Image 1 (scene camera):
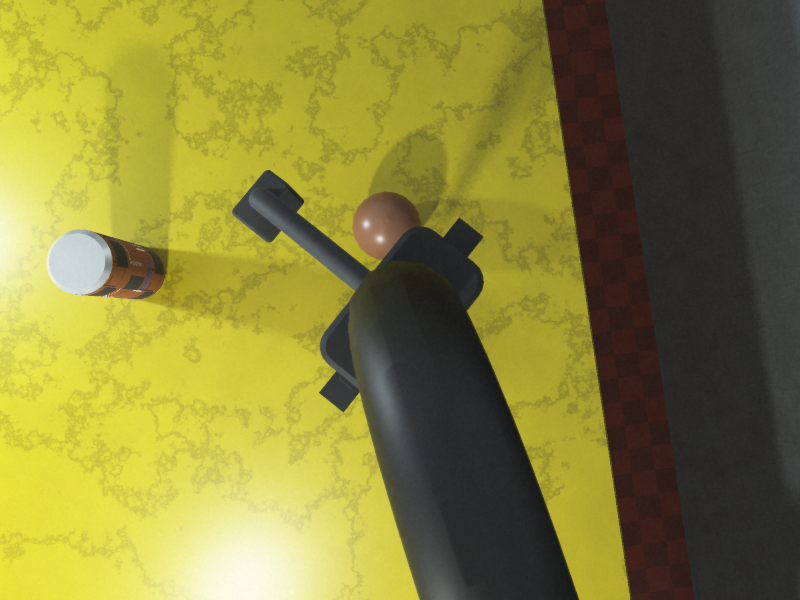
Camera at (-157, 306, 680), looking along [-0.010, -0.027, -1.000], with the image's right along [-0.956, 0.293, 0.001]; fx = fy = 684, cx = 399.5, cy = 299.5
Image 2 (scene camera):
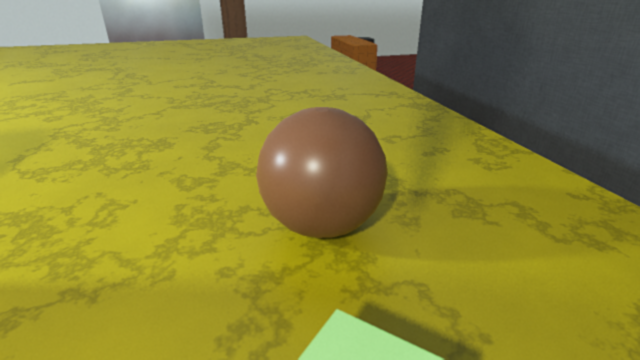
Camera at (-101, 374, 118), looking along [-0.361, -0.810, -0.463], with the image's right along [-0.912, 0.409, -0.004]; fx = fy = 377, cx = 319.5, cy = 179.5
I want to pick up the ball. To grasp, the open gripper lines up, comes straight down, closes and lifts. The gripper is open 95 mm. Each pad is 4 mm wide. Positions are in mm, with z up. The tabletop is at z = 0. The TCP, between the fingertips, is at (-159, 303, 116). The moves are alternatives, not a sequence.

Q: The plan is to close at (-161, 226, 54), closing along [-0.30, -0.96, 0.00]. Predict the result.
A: It slips out of the fingers as they lift.

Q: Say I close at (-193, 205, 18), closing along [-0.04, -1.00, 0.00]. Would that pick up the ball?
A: No.

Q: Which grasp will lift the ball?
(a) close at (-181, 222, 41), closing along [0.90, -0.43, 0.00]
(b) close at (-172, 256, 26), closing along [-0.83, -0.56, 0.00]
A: (a)
